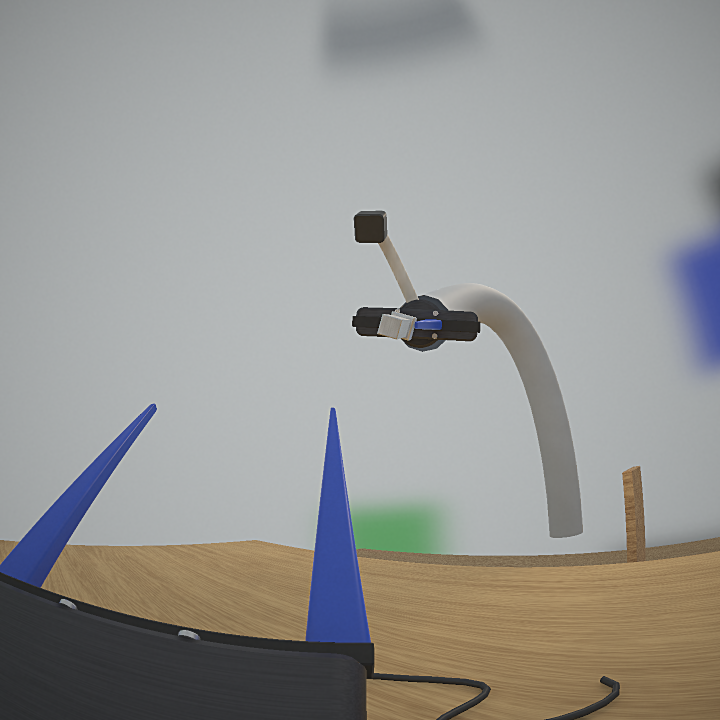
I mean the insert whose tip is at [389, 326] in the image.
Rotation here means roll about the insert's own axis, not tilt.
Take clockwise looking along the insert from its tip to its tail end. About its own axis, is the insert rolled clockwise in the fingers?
Yes
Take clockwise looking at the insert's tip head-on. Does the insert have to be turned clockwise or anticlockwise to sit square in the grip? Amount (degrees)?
Anticlockwise, 14°
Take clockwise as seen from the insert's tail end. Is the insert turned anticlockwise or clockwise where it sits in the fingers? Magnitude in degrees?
Anticlockwise, 14°
